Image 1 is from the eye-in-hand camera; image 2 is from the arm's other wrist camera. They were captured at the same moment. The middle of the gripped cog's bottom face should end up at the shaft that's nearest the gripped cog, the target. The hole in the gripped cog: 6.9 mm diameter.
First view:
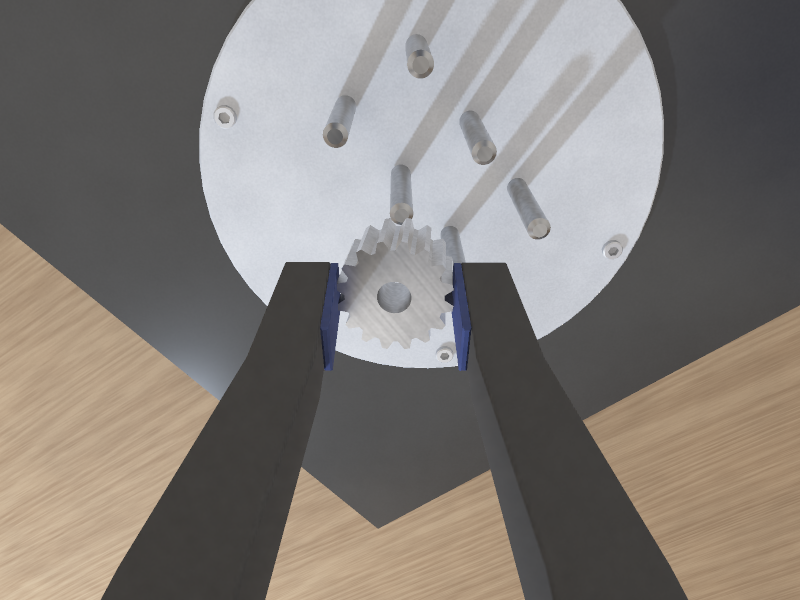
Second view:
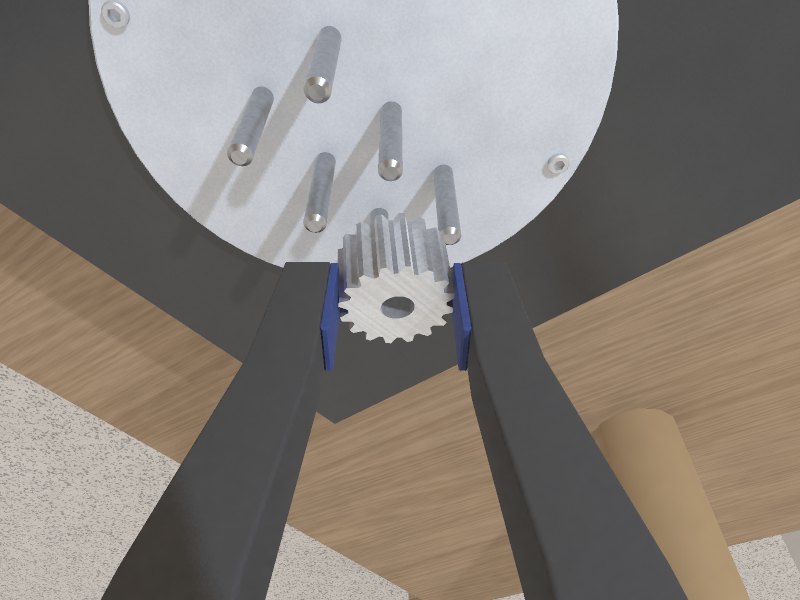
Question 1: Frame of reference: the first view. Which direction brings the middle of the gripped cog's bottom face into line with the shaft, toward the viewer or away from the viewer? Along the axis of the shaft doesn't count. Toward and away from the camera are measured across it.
away
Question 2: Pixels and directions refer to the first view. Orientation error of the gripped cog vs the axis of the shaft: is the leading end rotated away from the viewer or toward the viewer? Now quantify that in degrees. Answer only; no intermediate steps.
away, 5°
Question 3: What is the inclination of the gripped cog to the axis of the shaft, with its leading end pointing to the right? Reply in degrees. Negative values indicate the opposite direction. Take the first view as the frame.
+4
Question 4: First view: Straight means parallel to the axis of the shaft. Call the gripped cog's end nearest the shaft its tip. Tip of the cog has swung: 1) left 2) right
2
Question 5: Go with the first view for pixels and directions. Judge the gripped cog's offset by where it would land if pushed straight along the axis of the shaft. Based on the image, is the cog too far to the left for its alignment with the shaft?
Yes
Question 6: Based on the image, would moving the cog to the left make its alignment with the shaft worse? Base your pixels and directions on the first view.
Yes
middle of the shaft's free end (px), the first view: x=401, y=215
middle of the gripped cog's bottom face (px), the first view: x=399, y=268
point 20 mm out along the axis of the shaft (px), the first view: x=402, y=246
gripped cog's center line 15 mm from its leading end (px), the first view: x=394, y=297
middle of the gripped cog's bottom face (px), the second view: x=392, y=254
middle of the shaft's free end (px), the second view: x=390, y=173
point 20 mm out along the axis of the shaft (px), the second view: x=389, y=218
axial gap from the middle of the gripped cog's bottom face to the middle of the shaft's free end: 33 mm
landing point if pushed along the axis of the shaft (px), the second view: x=392, y=175
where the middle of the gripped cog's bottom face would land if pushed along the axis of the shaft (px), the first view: x=399, y=213
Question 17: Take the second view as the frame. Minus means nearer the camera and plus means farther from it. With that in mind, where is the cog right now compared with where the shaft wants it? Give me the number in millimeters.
+1 mm
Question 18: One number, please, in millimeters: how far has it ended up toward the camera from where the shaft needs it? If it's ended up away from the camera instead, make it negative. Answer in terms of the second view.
-1 mm
